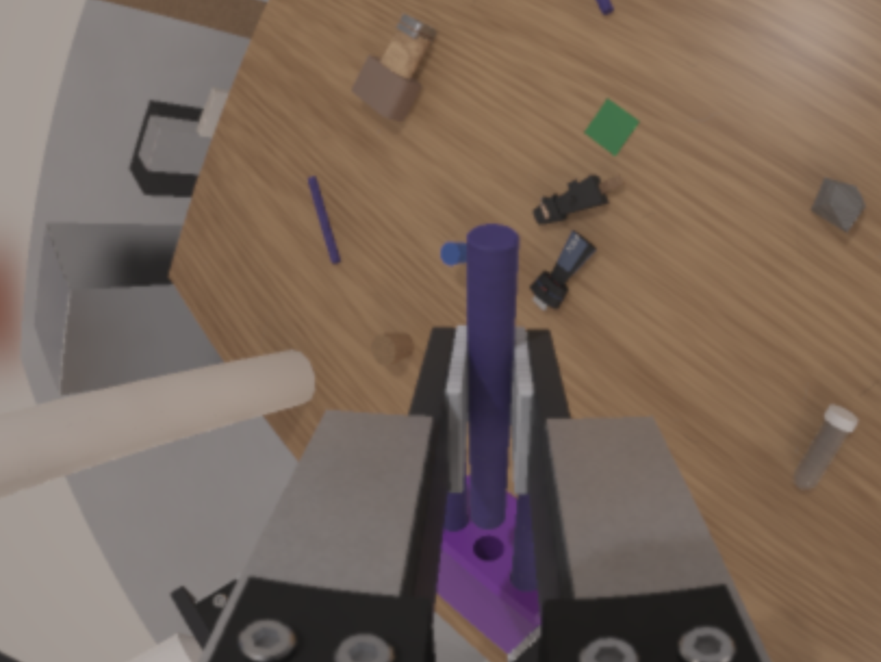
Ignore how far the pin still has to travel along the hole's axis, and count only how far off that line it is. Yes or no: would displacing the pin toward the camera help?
No
